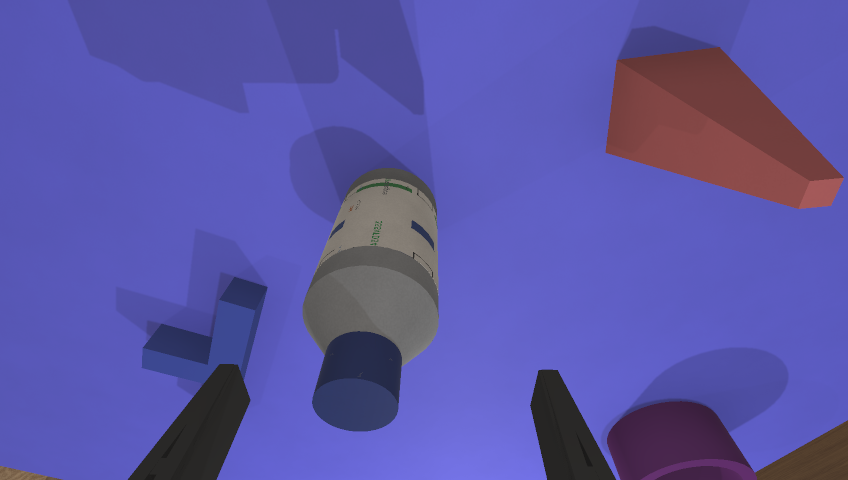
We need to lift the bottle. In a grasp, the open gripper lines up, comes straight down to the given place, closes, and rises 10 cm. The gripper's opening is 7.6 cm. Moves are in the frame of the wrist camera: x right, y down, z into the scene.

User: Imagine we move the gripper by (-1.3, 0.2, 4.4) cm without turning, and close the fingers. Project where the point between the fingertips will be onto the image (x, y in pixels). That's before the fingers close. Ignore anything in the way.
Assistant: (363, 349)

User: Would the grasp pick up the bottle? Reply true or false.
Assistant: true

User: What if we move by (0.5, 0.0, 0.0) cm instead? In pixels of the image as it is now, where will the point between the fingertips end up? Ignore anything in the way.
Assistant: (408, 385)

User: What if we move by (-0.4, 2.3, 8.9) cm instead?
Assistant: (395, 366)

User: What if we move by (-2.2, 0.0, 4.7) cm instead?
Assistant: (340, 341)

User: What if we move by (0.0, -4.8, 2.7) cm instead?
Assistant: (395, 208)

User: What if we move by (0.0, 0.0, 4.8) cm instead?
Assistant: (399, 340)

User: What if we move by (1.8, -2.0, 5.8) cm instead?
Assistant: (446, 285)

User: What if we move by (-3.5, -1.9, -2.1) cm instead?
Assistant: (214, 329)
